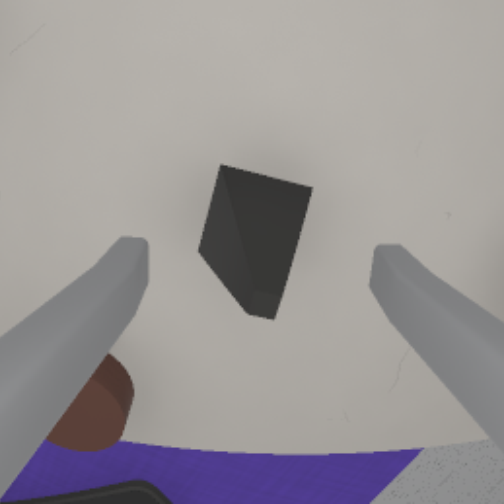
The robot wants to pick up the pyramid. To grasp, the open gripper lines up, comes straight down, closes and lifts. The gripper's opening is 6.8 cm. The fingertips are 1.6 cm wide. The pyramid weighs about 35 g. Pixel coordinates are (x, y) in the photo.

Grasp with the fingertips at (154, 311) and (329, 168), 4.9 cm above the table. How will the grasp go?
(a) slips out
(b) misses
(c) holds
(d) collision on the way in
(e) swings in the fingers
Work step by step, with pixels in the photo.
Way in: clear.
The fingers overlap it by 2.0 cm from their tips.
They meet a corner or a slope.
That's too steep for friction to hold.
Answer: a
